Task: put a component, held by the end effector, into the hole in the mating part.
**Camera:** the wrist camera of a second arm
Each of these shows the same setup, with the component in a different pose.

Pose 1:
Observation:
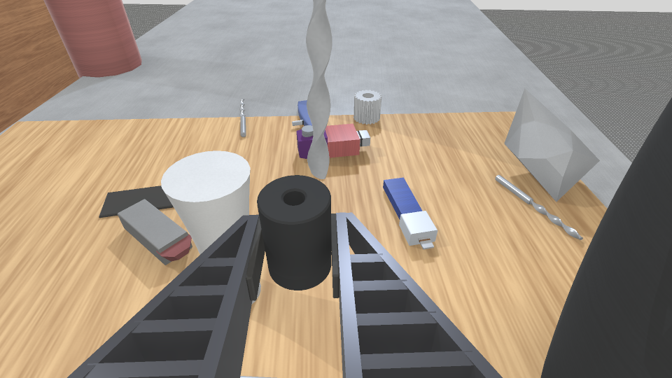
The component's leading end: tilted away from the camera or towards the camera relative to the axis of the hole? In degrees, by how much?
8° towards

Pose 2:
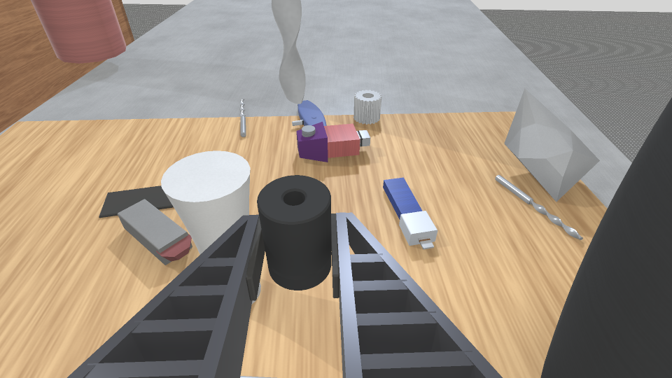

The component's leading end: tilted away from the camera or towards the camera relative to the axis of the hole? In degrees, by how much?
0°

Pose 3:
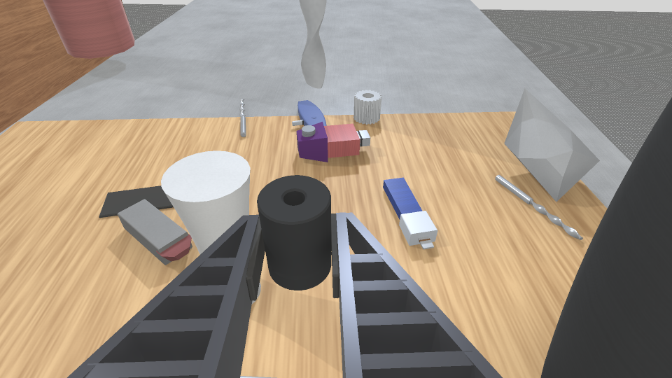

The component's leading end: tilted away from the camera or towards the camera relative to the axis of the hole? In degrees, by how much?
1° towards

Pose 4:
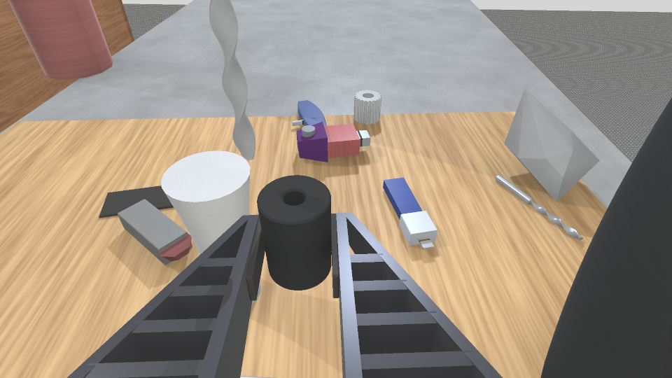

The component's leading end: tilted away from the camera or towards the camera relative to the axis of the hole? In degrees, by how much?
2° towards

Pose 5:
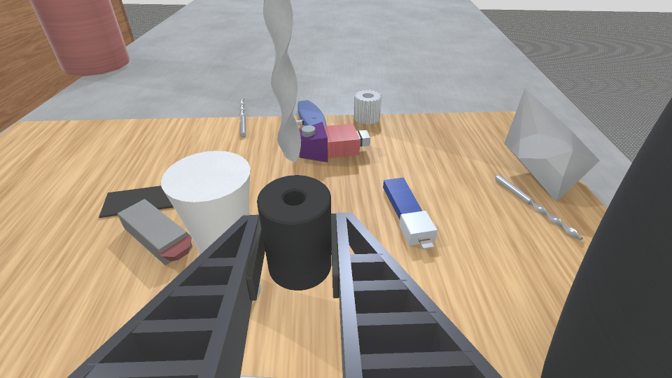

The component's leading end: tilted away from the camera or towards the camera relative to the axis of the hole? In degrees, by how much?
0°

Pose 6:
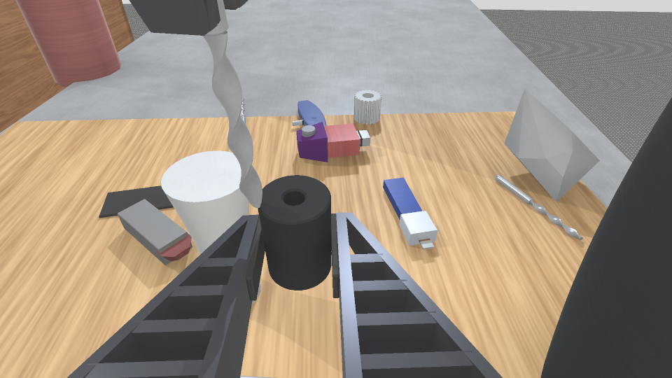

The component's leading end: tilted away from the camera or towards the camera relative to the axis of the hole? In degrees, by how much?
5° away

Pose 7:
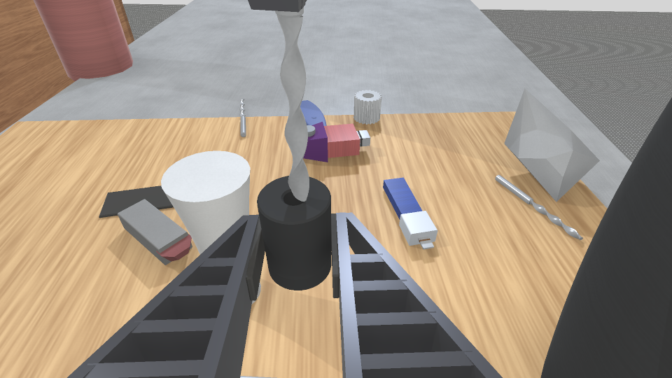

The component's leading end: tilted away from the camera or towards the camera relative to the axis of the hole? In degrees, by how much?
4° towards

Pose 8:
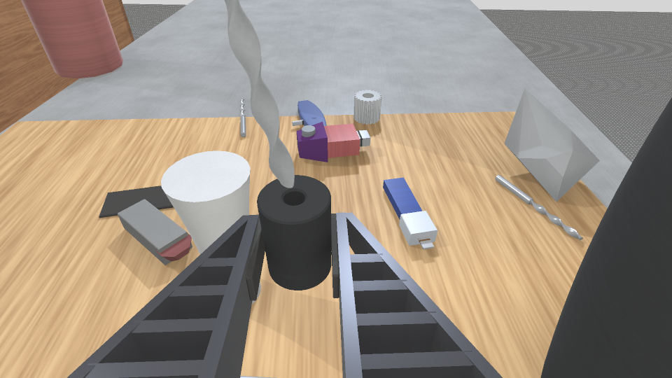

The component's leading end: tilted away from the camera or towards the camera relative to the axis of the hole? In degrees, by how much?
6° towards
